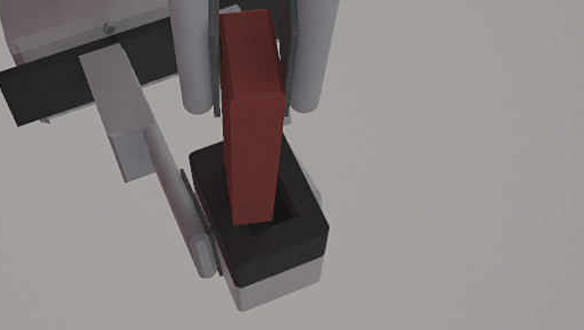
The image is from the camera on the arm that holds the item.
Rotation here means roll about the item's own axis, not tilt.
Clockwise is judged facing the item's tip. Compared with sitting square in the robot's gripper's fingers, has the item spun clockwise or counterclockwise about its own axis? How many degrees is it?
7° clockwise
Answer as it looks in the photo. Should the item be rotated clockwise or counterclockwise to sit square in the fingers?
Clockwise
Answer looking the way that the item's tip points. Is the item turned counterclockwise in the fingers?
Yes
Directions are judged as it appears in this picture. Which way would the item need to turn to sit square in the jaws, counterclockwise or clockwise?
Clockwise
